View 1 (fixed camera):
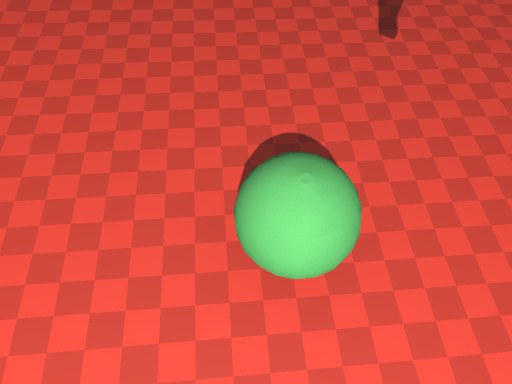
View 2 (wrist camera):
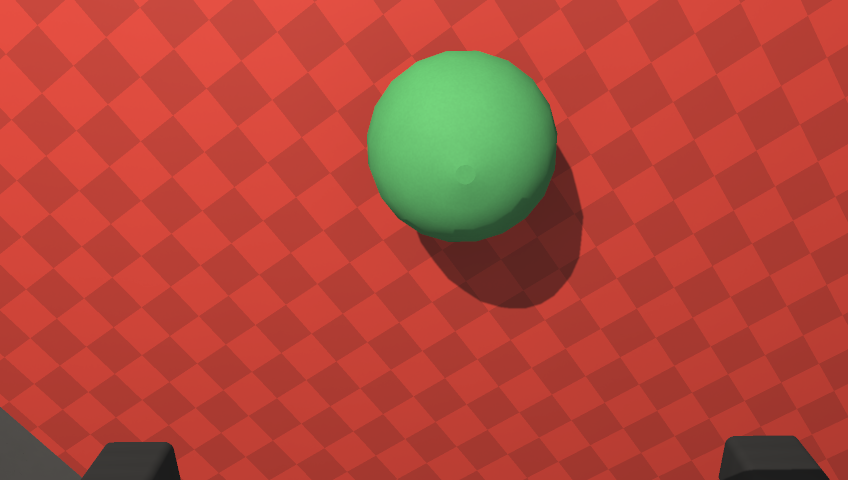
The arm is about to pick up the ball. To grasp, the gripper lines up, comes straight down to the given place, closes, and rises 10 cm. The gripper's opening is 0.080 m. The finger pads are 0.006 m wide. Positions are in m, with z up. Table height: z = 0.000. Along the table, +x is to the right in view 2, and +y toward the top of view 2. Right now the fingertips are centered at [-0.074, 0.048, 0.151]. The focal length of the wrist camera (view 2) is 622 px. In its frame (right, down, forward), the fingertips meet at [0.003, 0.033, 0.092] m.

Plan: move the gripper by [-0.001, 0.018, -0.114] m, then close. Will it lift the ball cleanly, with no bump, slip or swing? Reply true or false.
true

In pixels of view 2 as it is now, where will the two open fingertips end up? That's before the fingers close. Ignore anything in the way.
[308, 154] and [569, 147]

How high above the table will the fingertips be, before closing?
0.037 m

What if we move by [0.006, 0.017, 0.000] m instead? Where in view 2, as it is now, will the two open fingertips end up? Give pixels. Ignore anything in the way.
[206, 369] and [790, 361]
